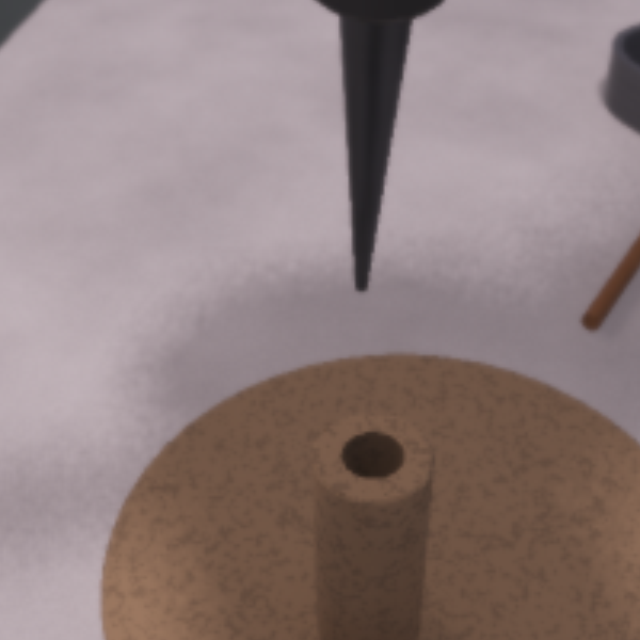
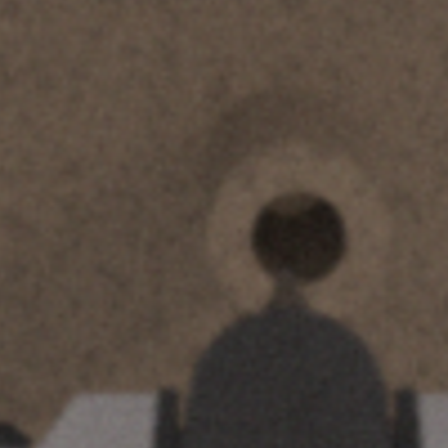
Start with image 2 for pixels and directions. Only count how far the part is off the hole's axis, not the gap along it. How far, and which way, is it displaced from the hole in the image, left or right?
1.9 mm left
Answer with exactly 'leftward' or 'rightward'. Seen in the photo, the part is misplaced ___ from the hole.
leftward
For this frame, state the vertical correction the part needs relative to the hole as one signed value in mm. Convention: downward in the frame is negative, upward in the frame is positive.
-2.5 mm
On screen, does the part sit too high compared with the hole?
Yes
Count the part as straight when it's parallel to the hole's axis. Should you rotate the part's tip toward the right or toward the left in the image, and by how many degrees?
Toward the left, 2°
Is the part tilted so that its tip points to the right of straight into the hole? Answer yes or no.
yes
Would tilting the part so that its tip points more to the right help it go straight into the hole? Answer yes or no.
no
